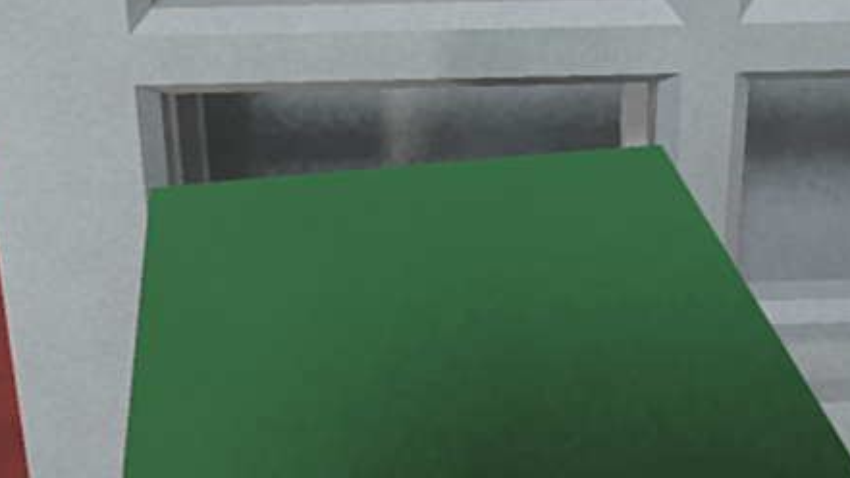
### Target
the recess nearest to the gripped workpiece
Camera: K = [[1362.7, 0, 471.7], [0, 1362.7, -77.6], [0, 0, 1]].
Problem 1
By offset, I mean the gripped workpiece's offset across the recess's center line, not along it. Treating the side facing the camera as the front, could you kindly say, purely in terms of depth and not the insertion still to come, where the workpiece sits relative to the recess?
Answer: In front of it
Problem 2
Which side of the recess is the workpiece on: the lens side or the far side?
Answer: the lens side
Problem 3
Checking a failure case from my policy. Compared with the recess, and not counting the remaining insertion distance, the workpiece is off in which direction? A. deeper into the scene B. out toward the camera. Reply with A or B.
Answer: B
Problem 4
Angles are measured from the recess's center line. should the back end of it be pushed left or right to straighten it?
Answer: left
